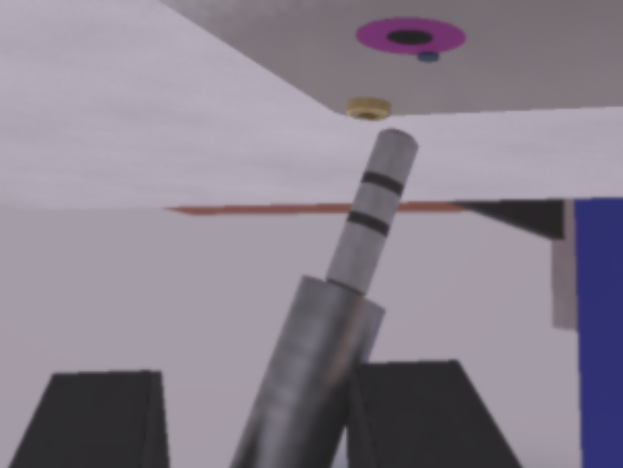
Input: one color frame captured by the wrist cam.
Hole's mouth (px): (409, 36)
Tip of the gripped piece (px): (400, 134)
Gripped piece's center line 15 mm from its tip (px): (338, 304)
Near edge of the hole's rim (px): (410, 28)
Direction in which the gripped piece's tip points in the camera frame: [0.39, -0.87, 0.28]
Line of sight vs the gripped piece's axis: 74°
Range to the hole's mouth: 7.6 cm
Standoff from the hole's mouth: 8.4 mm
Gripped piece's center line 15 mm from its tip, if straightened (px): (393, 319)
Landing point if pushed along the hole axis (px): (404, 40)
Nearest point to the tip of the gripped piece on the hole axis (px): (406, 131)

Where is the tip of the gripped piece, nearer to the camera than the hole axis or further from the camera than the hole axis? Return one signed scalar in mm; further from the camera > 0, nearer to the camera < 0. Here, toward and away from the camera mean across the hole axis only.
+1.1

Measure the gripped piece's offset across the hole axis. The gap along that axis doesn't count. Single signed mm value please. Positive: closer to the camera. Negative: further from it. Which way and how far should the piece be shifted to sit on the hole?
1.1

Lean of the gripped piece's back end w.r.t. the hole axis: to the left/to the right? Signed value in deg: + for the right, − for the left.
-17

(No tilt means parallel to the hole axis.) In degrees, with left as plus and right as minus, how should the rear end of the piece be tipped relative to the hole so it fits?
-17°
